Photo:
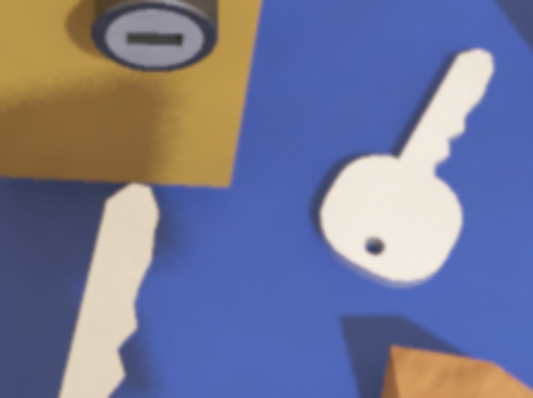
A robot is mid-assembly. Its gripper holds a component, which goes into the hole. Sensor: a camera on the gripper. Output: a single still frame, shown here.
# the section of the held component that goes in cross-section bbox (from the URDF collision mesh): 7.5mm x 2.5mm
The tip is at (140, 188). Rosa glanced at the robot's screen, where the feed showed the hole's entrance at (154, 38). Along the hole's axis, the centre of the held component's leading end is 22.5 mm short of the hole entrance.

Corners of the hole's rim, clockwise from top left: (125, 31), (183, 33), (182, 46), (125, 44)
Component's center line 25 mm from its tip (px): (97, 373)
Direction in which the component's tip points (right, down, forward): [0.24, -0.92, 0.32]
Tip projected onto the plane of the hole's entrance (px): (147, 48)
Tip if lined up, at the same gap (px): (147, 180)
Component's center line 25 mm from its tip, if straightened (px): (131, 370)
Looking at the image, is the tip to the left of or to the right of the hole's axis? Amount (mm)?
Left, 0.9 mm
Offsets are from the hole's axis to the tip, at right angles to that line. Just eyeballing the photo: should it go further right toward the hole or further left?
It should go further right.
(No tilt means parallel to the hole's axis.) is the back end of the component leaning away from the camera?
yes
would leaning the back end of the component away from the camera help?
no
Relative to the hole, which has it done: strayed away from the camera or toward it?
away
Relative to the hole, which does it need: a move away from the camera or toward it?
toward
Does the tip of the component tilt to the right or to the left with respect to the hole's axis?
Right
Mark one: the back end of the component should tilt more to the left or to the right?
right
